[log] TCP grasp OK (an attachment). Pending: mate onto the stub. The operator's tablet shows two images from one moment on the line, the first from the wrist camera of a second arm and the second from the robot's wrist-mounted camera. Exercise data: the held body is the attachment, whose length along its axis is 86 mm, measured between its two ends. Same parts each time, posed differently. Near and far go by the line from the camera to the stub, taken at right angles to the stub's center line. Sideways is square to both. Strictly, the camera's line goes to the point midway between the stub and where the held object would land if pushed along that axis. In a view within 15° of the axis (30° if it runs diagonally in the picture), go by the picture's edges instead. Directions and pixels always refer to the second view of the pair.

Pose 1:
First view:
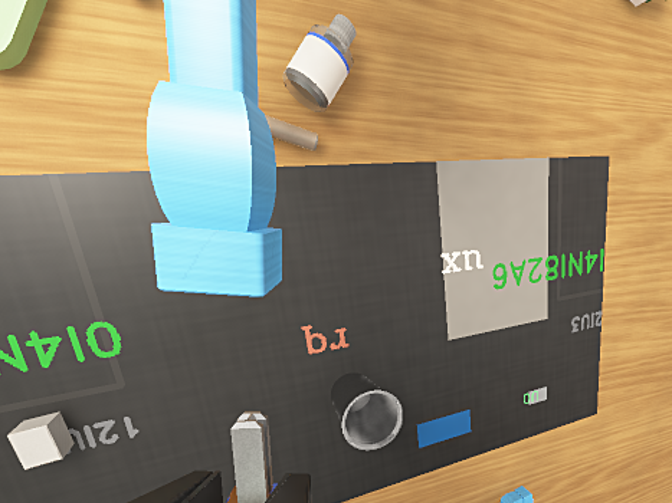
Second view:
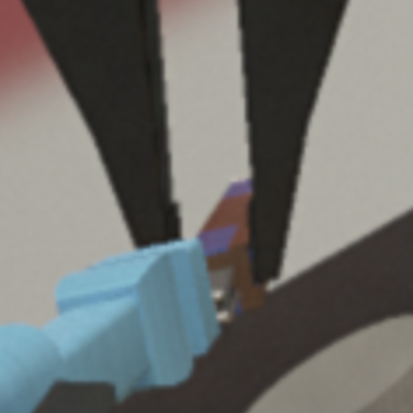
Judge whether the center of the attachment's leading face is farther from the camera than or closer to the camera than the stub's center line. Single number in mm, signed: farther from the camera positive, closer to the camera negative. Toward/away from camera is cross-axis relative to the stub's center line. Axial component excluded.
-7
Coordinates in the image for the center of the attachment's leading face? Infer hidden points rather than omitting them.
[161, 296]
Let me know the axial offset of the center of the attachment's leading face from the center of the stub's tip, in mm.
27

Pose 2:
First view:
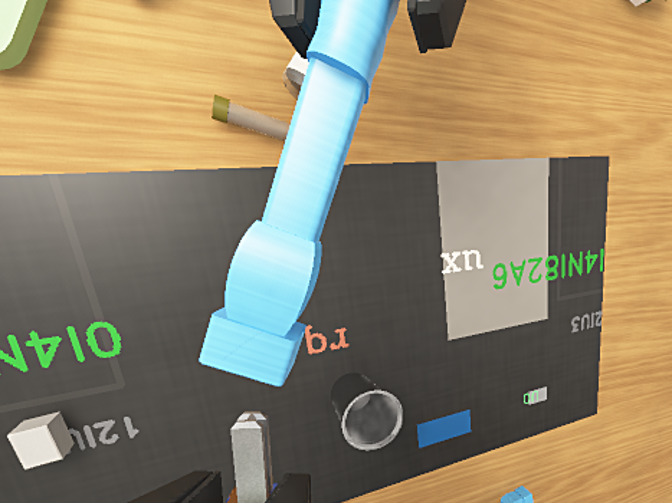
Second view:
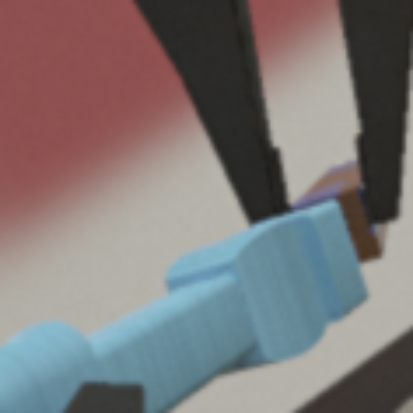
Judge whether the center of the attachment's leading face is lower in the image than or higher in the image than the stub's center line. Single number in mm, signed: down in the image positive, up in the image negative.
0
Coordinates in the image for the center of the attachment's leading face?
[309, 262]
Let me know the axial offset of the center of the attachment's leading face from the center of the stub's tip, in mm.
11

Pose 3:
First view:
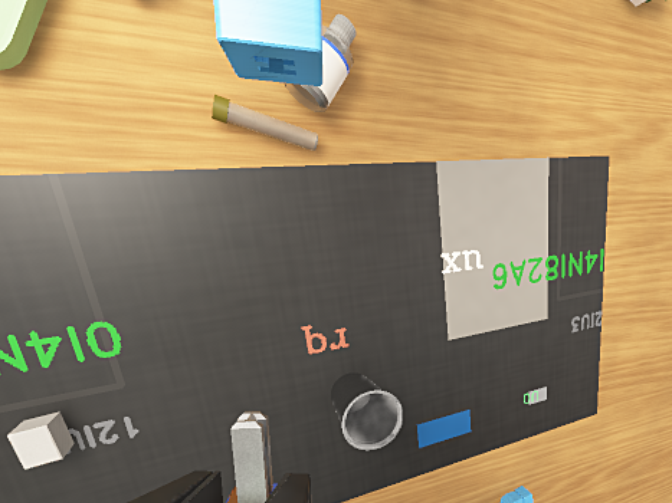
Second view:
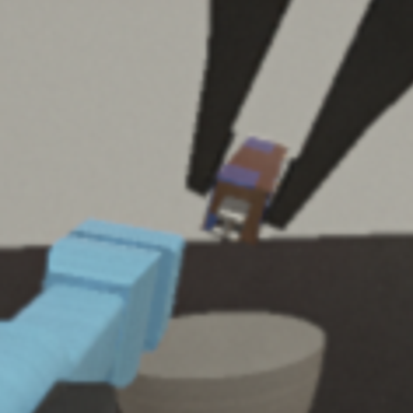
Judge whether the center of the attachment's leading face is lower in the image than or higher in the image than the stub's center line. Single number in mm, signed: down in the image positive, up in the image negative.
-5
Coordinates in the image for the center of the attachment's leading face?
[125, 275]
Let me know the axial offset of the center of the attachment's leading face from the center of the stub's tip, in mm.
62

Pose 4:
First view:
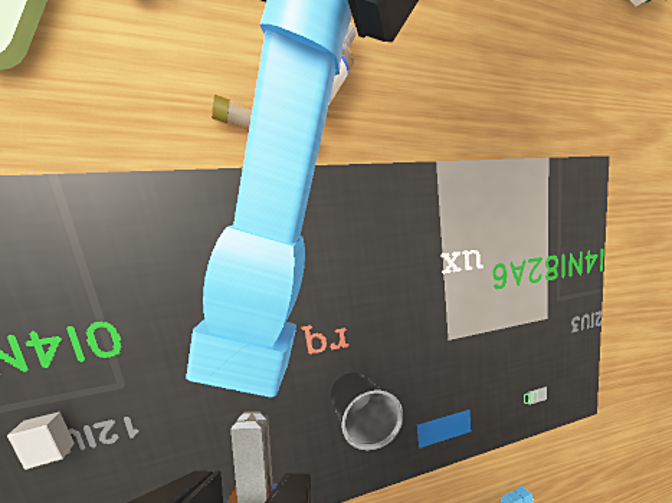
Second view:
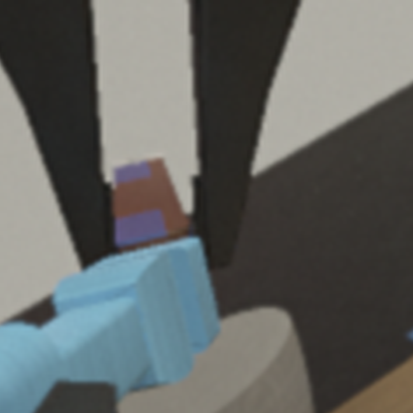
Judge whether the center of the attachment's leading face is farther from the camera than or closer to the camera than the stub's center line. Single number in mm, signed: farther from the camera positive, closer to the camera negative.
-4
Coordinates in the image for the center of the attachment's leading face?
[161, 296]
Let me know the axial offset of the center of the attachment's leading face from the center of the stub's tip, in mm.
11
